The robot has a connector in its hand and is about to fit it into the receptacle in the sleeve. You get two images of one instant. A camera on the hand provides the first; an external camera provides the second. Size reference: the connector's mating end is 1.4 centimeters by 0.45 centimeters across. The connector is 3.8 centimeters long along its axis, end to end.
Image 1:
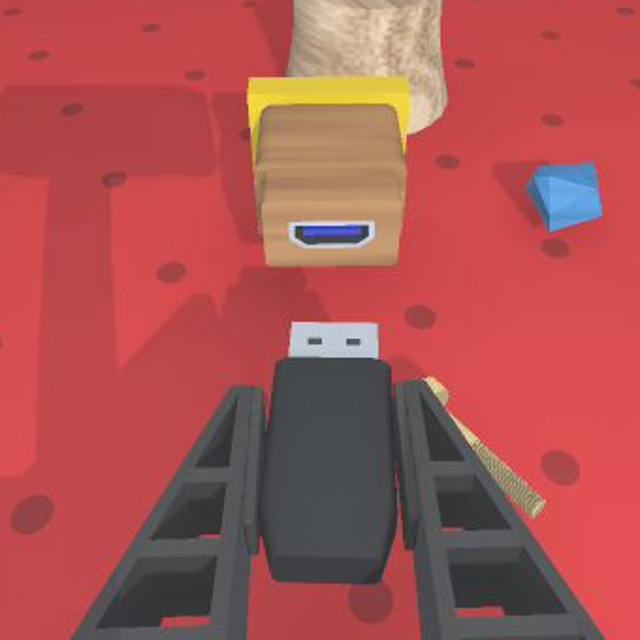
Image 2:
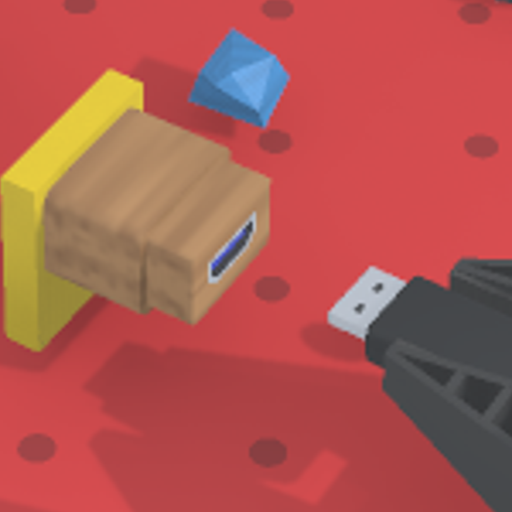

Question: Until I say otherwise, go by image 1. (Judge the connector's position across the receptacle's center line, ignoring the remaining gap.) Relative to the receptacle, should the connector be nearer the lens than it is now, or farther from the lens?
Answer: Farther
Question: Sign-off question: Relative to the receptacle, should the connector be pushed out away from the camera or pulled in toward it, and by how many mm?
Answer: Out away from the camera, 1.4 mm
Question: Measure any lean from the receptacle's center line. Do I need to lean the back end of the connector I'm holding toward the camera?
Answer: No.
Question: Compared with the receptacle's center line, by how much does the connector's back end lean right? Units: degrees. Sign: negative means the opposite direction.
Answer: -3
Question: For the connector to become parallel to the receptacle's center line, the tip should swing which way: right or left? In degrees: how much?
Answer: Left, 3 degrees
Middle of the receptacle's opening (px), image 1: [331, 234]
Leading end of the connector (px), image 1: [334, 330]
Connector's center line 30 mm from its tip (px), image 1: [328, 505]
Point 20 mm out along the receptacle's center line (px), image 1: [334, 313]
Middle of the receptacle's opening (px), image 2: [231, 251]
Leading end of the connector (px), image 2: [349, 297]
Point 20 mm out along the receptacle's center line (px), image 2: [325, 292]
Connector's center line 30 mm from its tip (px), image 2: [491, 363]
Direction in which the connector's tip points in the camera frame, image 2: [-0.84, -0.33, 0.43]
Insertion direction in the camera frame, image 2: [-0.87, -0.33, 0.37]
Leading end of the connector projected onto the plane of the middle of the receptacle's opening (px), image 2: [231, 245]
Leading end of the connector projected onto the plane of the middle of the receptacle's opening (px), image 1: [331, 229]
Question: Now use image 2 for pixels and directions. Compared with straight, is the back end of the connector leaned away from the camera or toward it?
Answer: Toward the camera
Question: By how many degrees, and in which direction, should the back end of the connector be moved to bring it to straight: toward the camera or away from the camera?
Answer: 3°, away from the camera
